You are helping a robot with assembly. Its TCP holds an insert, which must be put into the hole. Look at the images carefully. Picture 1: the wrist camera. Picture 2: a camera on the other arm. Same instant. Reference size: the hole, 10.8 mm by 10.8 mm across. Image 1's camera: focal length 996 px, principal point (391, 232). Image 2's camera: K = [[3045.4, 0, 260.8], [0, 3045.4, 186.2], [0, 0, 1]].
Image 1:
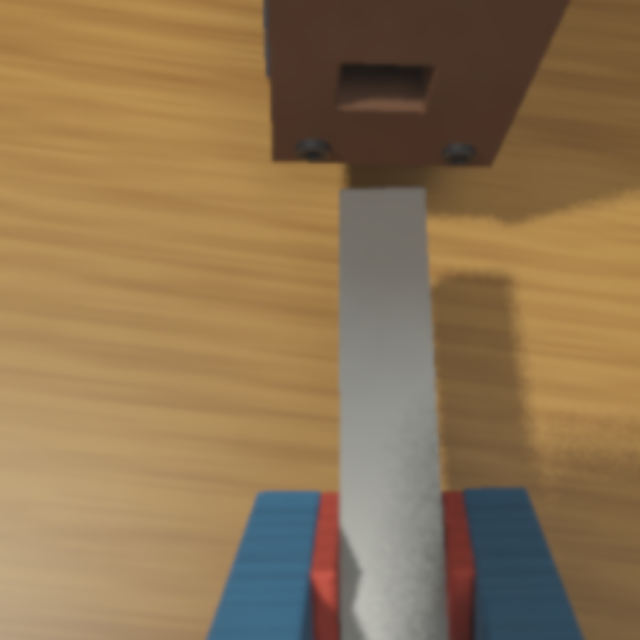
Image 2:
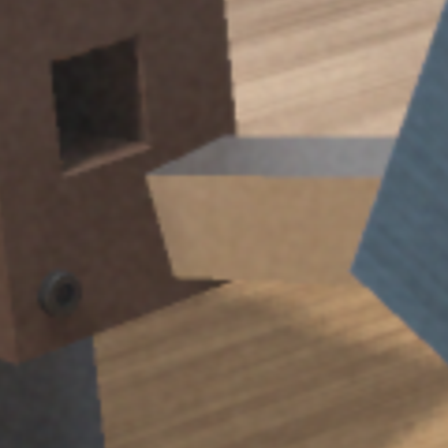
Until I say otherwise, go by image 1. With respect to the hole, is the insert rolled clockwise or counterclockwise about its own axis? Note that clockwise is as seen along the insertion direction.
counterclockwise
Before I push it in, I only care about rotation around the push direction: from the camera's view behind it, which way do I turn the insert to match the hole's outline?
Clockwise
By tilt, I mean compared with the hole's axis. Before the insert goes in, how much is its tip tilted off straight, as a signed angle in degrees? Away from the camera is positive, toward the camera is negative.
+7.9°
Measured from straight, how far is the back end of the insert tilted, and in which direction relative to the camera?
7.9°, toward the camera
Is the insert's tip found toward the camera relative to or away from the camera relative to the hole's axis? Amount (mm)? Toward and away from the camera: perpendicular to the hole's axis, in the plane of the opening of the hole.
away, 8.4 mm
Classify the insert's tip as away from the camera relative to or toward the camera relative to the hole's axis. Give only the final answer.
away
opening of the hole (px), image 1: (384, 88)
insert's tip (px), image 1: (382, 206)
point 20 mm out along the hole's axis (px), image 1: (386, 248)
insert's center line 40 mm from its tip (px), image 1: (391, 542)
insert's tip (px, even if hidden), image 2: (195, 206)
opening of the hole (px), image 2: (101, 105)
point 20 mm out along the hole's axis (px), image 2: (245, 133)
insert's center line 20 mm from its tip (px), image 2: (343, 210)
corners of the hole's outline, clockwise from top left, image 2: (52, 63), (137, 37), (148, 145), (64, 173)
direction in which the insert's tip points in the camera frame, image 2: [-0.67, -0.01, 0.74]
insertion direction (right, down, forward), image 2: [-0.69, -0.15, 0.71]
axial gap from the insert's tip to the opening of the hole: 11.7 mm
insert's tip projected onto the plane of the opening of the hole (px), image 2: (112, 188)
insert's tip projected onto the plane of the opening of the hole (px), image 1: (381, 120)
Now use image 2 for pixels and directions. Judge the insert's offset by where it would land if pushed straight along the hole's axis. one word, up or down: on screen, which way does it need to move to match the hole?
up
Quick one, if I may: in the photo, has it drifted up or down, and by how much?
Down, 7.5 mm
